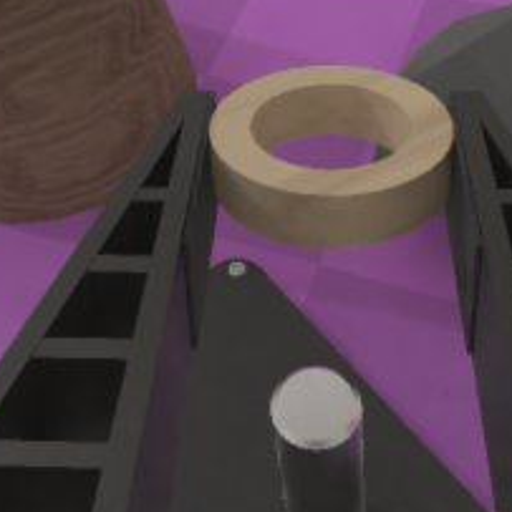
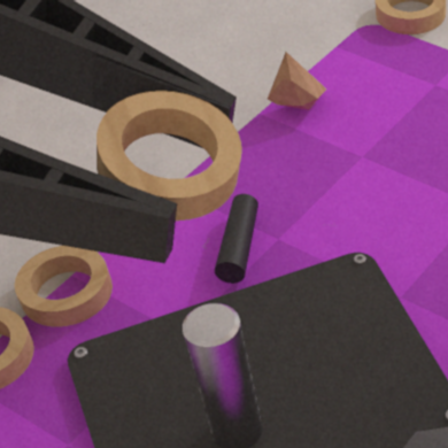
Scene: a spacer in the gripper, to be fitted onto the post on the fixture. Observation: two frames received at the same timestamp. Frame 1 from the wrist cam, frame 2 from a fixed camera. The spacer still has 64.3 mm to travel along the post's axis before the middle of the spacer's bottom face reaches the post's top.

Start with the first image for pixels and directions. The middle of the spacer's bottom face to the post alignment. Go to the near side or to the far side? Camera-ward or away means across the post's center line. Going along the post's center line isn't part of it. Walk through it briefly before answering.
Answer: The first image: leading end at (330, 176), post at (315, 403)
The second image: leading end at (168, 167), post at (210, 322)
Let g be the gap along the axis, d the offset away from the first image's camera, and s the offset to the right in the first image
s ≈ 5.0 mm
In the first image it looks 31.3 mm out along the axis: 0.47 g + 0.88 d - 0.02 s = 31.3
In the second image it looks 39.4 mm out along the axis: 0.67 g - 0.35 d - 0.65 s = 39.4
Solving: g = 64.3 mm, d = 1.3 mm
Answer: near side
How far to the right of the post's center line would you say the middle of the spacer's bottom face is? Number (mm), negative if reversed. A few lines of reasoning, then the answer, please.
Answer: Leading end at (330, 176), post at (315, 403)
Gap along the axis ≈ 64.3 mm
Pushed straight on, it lands at (342, 394)
Its miss has a component of 27.0 px right
Scale that way ≈ 5.36 px/mm
Offset = 27.0 / 5.36 = 5.0 mm
Answer: 5.0
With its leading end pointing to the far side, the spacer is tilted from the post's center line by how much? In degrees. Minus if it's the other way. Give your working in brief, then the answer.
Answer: Leading end at (330, 176)
10 mm back along its center line: (330, 117)
If it were straight, that would be at (327, 130)
The difference has a component of 14.5 px to the far side
At about 5.34 px/mm, that's 14.5 / 5.34 = 2.7 mm
Its rear end leans asin(2.7 / 10) = 16° that way, so its leading end points to the near side
Answer: -16
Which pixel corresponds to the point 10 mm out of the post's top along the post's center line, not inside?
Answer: (313, 376)
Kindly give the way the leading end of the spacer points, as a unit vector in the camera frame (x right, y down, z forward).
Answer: [0.05, 0.87, 0.50]
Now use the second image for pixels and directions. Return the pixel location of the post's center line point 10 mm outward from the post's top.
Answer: (204, 299)
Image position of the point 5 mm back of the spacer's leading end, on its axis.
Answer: (169, 153)
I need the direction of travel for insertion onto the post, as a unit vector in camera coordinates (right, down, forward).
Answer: [0.02, 0.64, 0.77]
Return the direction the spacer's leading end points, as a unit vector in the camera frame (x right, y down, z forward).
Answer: [-0.24, 0.54, 0.81]
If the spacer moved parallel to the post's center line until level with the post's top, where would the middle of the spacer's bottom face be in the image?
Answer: (210, 335)
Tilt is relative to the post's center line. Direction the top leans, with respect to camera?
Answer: Toward the camera.
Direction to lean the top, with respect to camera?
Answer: Away from the camera.
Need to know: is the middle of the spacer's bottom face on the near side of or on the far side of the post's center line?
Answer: near side
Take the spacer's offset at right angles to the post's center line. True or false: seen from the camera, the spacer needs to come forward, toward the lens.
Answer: False
